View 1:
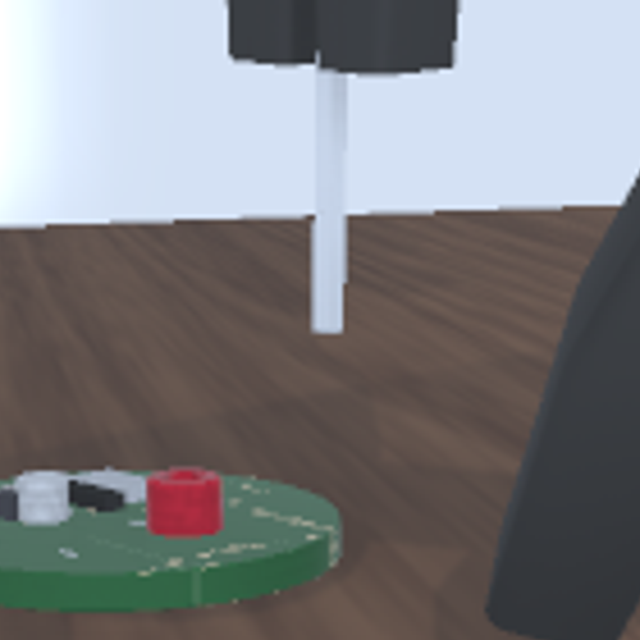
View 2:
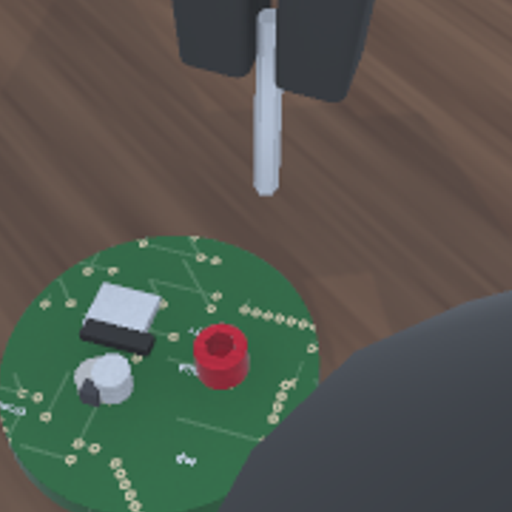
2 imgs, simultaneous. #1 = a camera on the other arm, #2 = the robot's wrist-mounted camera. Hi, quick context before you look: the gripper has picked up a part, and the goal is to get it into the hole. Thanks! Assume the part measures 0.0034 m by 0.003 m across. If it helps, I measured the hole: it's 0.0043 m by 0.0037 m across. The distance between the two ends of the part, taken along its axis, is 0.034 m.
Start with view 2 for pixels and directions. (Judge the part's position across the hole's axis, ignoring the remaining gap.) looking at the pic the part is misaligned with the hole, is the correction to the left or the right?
to the left
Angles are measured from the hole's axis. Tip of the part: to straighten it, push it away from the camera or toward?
Toward
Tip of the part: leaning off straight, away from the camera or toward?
Away
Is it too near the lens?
No
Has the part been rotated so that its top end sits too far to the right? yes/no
yes
